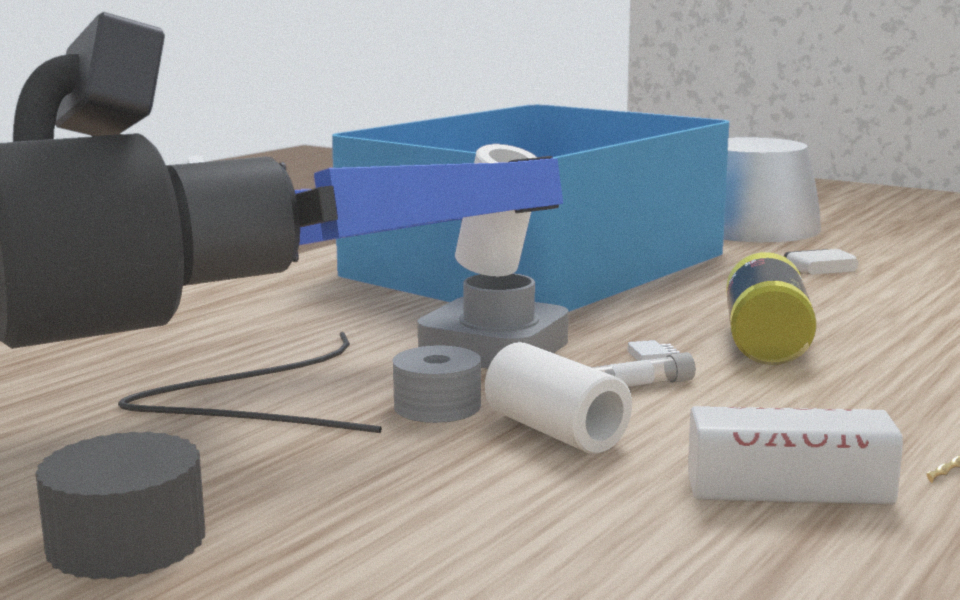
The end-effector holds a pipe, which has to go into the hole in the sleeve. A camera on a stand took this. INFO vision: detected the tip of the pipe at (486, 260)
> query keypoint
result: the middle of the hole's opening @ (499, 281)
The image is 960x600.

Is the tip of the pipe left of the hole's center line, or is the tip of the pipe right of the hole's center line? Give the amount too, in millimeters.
left, 5.6 mm
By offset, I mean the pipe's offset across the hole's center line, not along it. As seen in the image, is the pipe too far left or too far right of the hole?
Too far left
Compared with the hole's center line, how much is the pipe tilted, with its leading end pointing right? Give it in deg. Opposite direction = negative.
-12
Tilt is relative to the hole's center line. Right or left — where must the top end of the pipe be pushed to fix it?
It must be pushed to the left.
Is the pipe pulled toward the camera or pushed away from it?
pushed
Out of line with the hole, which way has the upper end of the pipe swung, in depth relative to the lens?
Toward the lens
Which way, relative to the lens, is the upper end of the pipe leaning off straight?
Toward the lens
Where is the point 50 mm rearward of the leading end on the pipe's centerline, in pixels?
(509, 158)
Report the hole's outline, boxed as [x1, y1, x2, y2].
[466, 273, 531, 289]
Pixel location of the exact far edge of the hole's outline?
(498, 273)
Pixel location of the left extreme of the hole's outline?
(466, 281)
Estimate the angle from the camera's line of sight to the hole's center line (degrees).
75 degrees
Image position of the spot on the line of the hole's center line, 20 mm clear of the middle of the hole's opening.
(498, 237)
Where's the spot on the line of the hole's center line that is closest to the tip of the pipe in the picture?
(499, 265)
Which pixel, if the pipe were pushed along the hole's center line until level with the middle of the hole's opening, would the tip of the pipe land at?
(486, 276)
